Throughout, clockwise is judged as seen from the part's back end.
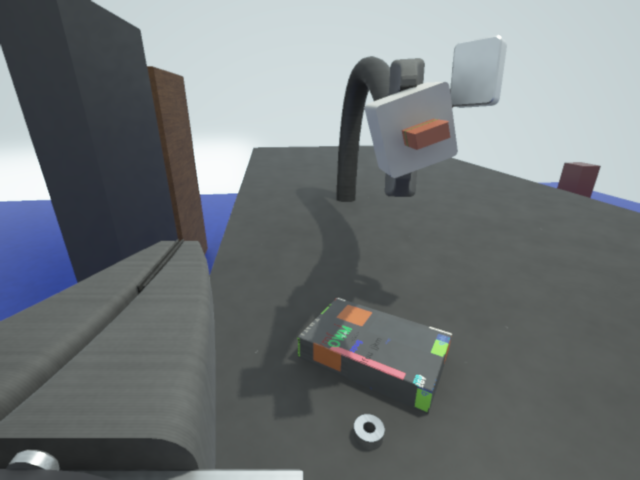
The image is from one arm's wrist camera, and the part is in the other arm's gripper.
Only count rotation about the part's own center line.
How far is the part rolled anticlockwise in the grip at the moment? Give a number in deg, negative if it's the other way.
-19
